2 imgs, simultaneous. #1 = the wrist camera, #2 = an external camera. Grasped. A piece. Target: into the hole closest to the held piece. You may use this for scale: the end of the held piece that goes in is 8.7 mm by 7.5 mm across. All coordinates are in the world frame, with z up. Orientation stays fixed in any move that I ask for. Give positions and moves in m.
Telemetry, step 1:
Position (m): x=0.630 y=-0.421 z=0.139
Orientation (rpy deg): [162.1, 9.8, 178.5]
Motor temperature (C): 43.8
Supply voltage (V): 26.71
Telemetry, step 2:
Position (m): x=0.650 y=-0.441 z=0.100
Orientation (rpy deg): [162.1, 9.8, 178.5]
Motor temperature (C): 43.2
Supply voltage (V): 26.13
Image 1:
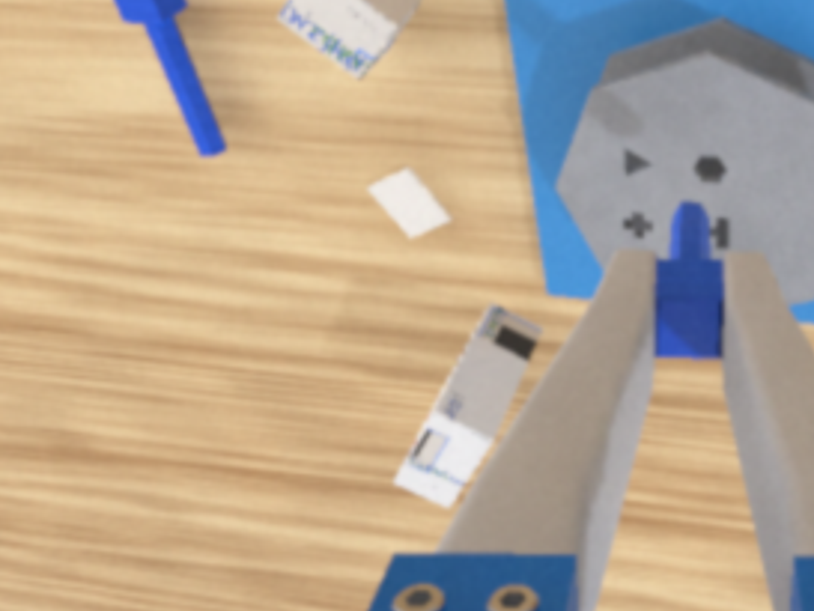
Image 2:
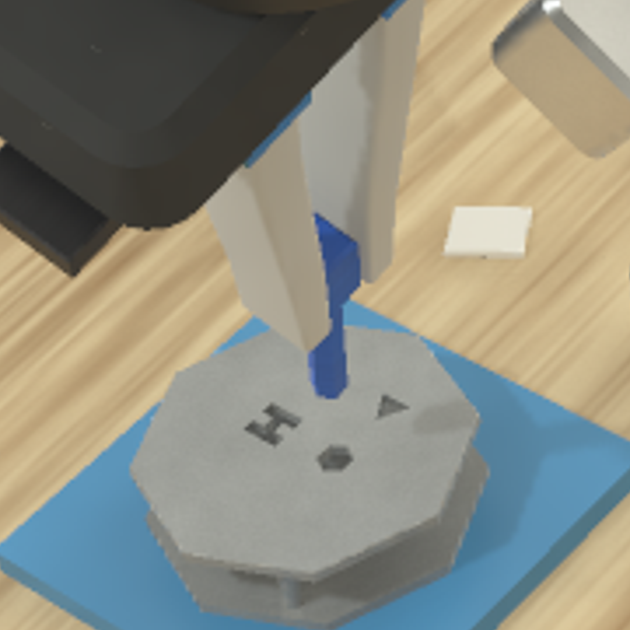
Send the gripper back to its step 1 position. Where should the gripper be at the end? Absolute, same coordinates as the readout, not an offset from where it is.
x=0.630 y=-0.421 z=0.139
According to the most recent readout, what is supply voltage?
26.13 V
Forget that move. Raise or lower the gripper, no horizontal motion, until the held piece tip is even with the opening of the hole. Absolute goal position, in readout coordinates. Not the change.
x=0.650 y=-0.441 z=0.073
